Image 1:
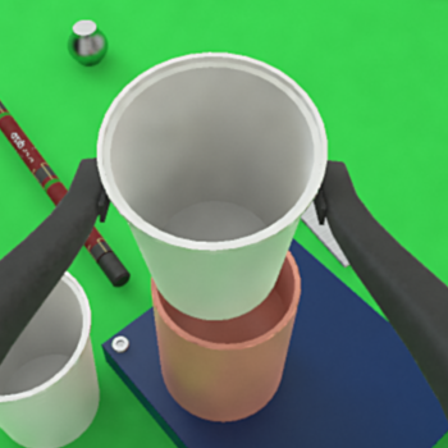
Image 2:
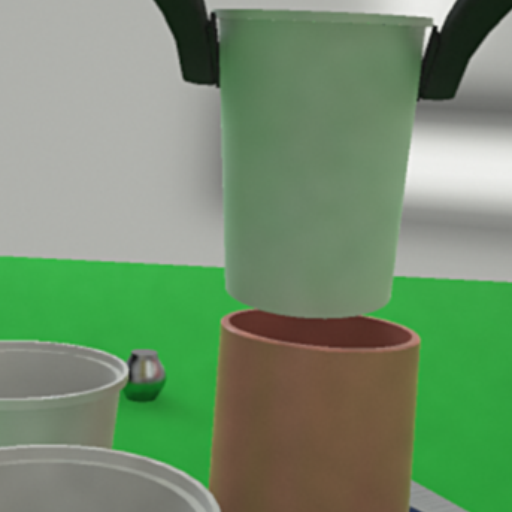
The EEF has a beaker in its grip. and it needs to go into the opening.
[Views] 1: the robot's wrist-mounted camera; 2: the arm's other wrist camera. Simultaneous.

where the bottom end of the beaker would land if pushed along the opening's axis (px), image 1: (214, 271)
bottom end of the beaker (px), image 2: (307, 288)
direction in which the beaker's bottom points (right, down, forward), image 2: [-0.04, 0.99, 0.14]
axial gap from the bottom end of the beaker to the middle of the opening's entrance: 8.1 mm

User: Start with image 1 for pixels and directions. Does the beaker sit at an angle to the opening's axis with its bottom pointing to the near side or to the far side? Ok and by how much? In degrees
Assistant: 10° to the far side

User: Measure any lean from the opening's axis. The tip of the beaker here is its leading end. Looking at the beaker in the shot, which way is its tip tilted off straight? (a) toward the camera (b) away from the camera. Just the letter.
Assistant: b
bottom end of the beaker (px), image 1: (214, 257)
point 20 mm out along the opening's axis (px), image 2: (325, 240)

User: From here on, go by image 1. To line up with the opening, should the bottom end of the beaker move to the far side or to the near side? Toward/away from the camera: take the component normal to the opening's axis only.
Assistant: near side

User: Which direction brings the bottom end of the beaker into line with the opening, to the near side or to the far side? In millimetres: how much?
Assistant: 3.1 mm to the near side
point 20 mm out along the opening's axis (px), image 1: (227, 244)
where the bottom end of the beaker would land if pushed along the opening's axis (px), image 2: (304, 322)

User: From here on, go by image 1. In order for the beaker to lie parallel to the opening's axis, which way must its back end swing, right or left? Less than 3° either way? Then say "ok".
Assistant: ok
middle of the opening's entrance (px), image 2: (319, 326)
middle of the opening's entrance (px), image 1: (225, 280)
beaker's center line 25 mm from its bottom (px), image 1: (213, 222)
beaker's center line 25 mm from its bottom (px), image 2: (312, 185)
